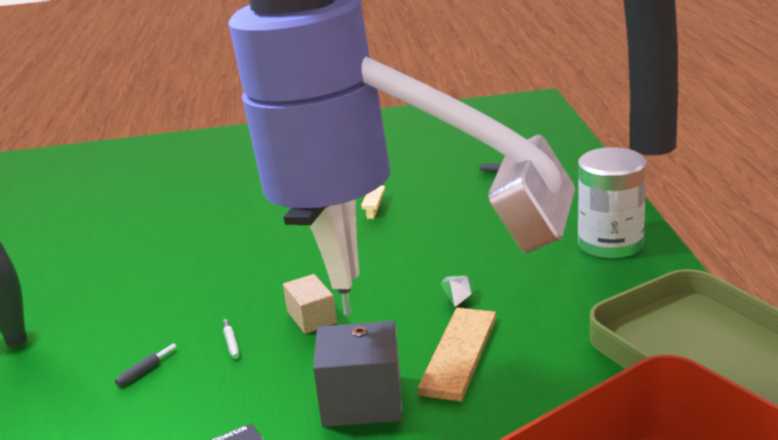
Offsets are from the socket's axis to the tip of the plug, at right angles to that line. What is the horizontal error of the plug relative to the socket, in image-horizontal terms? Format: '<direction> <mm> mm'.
left 6 mm
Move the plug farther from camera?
No
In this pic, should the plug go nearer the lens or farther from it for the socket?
Nearer
